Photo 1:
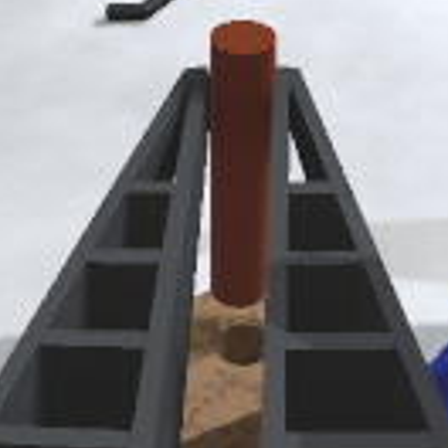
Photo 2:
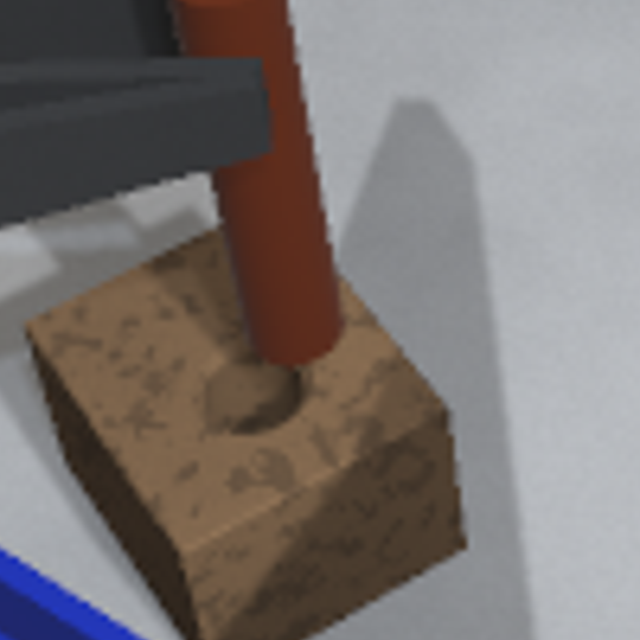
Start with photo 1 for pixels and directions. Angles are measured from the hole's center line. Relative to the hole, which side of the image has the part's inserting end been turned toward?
Left
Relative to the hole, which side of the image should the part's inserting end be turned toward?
Right
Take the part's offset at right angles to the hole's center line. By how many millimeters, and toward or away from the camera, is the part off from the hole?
4.8 mm away from the camera.
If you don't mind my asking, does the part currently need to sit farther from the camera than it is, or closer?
closer
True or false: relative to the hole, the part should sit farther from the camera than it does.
False
